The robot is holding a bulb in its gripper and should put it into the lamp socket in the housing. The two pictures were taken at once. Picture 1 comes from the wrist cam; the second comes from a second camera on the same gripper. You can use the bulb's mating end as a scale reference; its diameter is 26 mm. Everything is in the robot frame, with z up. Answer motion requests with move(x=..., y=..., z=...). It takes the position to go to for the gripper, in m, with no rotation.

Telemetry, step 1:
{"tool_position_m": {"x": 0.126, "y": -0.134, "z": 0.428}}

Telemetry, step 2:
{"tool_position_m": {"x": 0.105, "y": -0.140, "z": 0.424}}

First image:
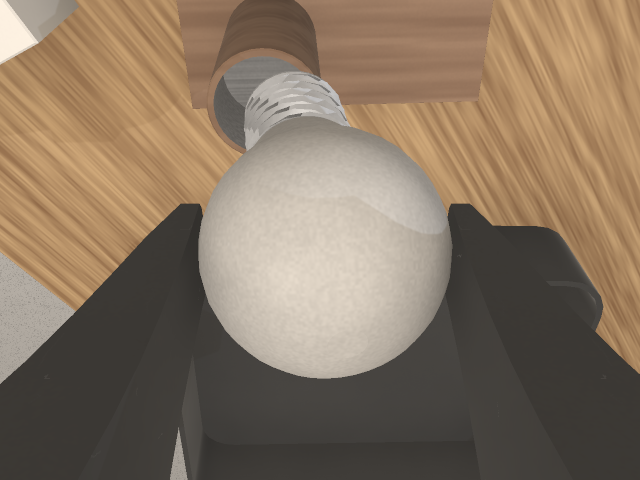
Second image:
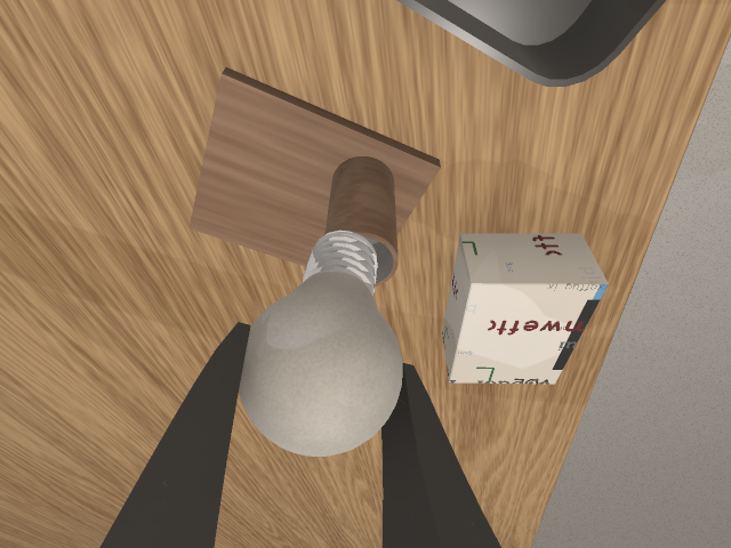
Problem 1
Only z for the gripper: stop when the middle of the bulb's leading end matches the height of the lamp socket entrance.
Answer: move(x=0.105, y=-0.140, z=0.422)
